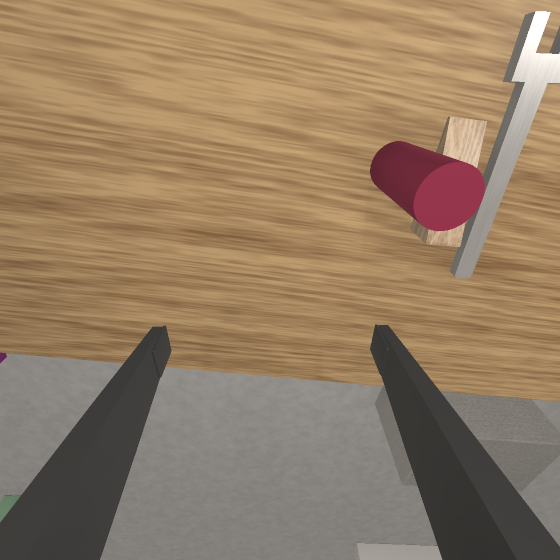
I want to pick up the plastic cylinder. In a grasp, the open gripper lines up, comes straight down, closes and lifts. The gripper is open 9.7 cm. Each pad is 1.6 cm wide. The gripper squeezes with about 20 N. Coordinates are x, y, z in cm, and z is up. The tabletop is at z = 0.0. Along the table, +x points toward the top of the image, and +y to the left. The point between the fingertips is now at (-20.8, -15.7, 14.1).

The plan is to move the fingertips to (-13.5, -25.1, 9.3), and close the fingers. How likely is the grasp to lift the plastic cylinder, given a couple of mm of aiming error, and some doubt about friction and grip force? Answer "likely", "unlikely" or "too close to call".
unlikely

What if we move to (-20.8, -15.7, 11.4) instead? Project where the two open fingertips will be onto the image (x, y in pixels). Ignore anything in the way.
(182, 305) and (358, 305)

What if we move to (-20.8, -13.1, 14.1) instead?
(113, 339) and (317, 337)

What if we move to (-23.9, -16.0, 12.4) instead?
(191, 359) and (360, 358)

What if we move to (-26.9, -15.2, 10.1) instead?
(193, 368) and (334, 366)

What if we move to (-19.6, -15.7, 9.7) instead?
(186, 271) and (354, 270)

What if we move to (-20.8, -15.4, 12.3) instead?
(172, 316) and (357, 315)

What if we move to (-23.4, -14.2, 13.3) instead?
(152, 365) and (332, 363)

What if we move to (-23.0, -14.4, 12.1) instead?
(161, 345) and (333, 344)
